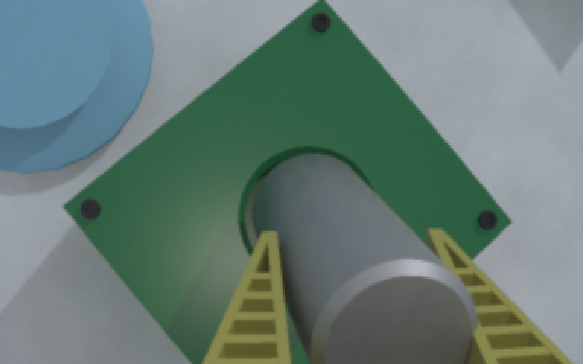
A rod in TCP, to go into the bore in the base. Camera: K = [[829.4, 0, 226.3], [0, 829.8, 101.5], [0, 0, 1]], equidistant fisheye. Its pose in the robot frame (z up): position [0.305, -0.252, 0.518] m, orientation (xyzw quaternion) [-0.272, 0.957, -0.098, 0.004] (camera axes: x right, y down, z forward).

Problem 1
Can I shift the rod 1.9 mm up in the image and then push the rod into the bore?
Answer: No. That move goes the wrong way. Tilt the rod's rear end 3.4° left and 20.9° up in the image, pivoting on its tip. Shift the rod 1.9 mm down in the image. Then slide it straight in.
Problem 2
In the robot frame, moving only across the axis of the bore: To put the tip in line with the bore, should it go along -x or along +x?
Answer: -x
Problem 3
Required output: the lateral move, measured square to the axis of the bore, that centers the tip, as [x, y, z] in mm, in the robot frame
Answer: [-1.8, 1.2, 0.0]
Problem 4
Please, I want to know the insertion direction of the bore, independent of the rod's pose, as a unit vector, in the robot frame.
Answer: [0.00, 0.00, -1.00]
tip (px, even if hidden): (308, 208)
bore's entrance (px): (309, 217)
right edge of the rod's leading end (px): (357, 207)
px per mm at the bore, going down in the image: 3.7
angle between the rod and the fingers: 17.0°
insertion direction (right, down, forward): [-0.05, 0.19, 0.98]
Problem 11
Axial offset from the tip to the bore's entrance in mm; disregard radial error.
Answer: Unclear when looking along the axis: probably 0 to 10 mm. A side view would settle it.
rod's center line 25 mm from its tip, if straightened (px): (324, 201)
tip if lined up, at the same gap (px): (312, 216)
